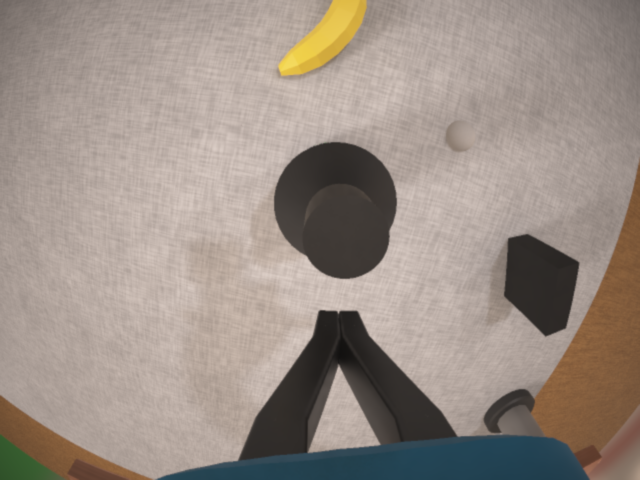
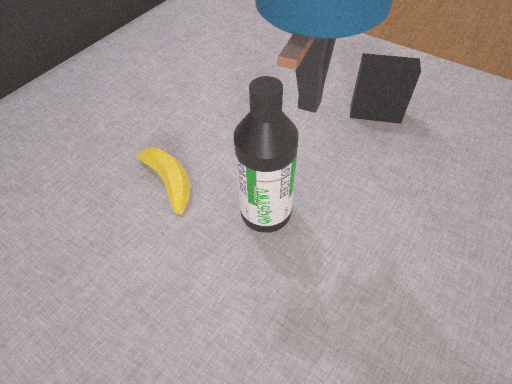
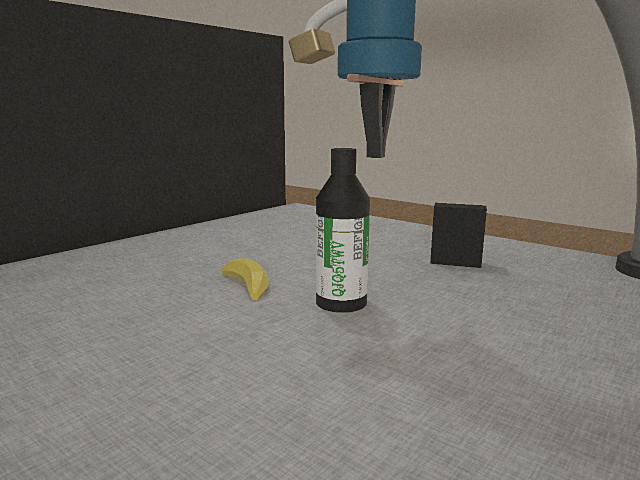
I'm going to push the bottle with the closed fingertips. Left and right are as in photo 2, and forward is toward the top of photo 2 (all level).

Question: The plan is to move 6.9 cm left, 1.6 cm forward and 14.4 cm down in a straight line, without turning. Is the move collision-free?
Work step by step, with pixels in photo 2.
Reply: Path of the gripper's tip: [309, 104] to [236, 195]
Height above the table: 17.4 cm to 3.1 cm
After 3.1 cm, a finger hits the bottle at [284, 122].
Answer: No.
